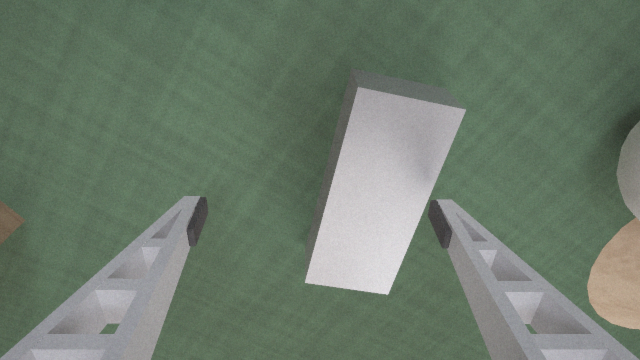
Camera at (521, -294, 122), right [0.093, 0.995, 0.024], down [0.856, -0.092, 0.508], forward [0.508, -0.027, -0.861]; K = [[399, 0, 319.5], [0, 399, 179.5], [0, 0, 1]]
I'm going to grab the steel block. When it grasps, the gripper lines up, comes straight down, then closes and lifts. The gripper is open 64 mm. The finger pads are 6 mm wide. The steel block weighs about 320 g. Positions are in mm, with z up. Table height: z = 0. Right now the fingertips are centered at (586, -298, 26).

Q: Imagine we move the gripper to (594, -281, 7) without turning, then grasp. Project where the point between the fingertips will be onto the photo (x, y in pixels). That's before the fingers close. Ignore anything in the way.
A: (370, 187)

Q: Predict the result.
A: It's held firmly, and lifts cleanly.
